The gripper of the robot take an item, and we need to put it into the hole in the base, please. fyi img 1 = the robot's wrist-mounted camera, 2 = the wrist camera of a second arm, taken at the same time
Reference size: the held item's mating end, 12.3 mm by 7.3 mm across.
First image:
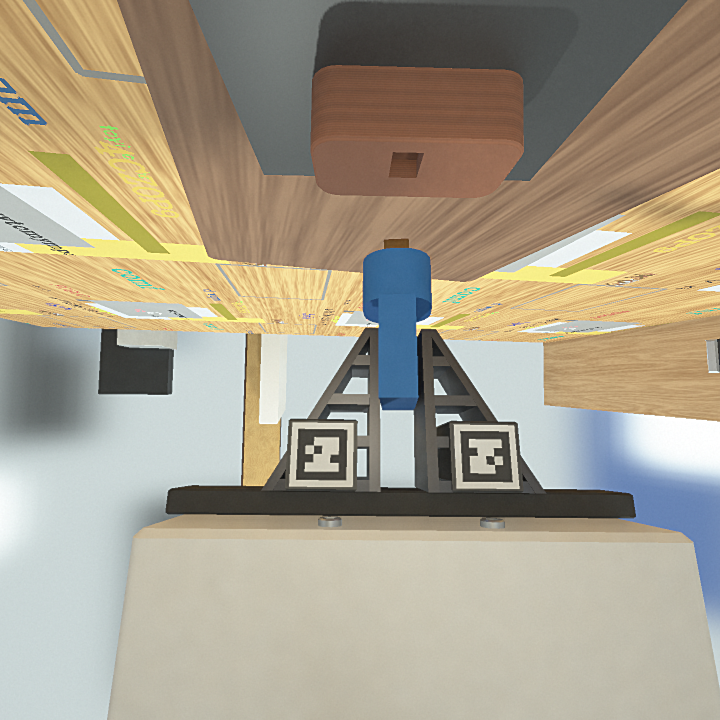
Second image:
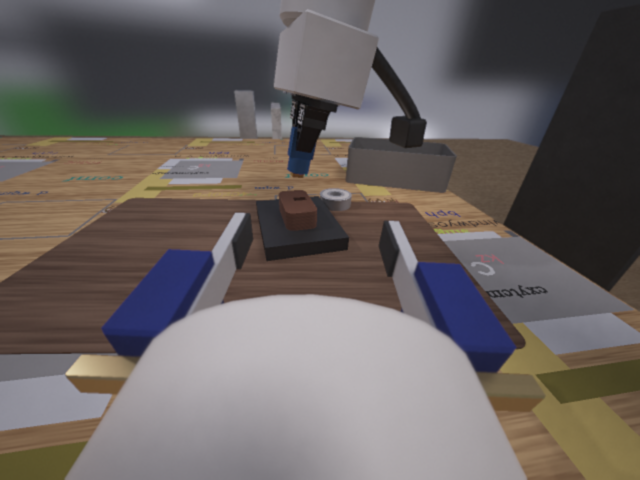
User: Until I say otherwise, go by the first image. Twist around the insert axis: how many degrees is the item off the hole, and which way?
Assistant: 6°, counterclockwise
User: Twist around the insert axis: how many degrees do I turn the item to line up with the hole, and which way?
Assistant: 6°, clockwise
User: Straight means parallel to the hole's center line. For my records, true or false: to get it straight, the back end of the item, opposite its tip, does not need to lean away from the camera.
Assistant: False
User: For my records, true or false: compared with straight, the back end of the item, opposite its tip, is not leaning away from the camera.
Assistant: True
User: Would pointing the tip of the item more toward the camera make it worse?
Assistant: No
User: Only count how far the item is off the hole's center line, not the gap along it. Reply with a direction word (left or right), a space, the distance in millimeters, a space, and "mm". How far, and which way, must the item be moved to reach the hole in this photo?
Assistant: right 2.5 mm
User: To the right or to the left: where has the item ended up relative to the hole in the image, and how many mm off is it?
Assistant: To the left, 2.5 mm
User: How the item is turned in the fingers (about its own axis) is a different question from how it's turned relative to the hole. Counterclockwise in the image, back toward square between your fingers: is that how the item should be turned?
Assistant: No
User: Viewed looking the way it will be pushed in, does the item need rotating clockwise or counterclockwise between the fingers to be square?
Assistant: clockwise
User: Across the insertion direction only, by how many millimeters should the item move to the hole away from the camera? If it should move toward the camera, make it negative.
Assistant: -2.5 mm
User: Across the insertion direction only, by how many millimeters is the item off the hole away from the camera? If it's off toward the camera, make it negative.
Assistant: +2.5 mm
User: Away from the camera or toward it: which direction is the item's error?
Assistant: Away from the camera.
